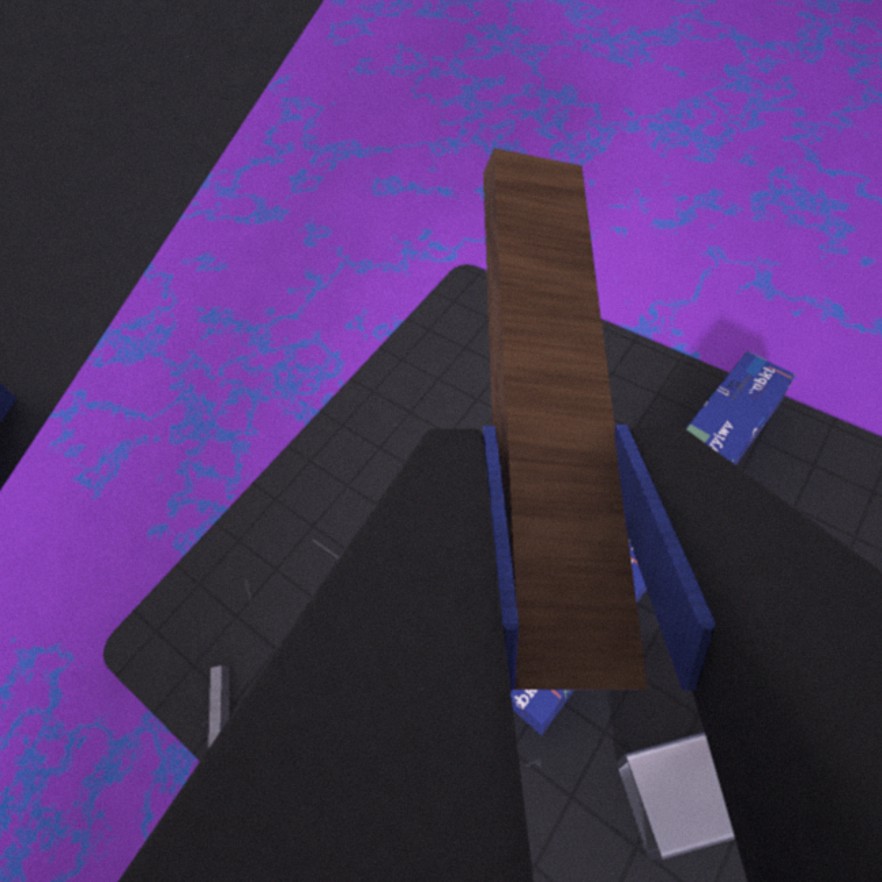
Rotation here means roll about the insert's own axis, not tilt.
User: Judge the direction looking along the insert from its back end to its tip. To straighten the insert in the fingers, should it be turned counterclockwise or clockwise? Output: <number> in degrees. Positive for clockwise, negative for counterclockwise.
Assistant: -15

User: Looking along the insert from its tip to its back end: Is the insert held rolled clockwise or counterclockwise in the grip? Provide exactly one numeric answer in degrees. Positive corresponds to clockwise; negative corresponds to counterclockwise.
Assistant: -15

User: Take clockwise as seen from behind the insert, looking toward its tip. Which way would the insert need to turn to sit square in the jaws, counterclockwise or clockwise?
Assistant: Counterclockwise
